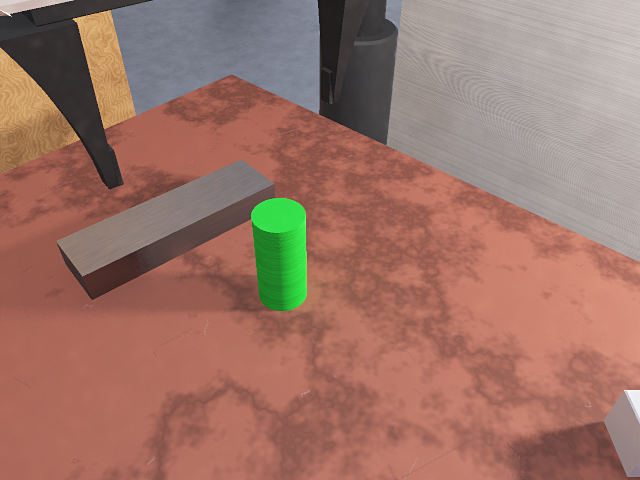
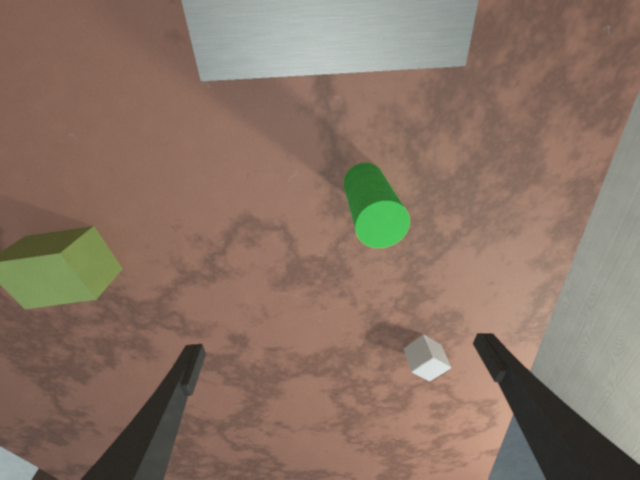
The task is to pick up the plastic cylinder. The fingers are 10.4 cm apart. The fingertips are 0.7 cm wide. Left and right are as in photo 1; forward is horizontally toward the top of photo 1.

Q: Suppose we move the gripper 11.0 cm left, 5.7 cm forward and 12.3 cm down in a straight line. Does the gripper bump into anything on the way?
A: Yes.
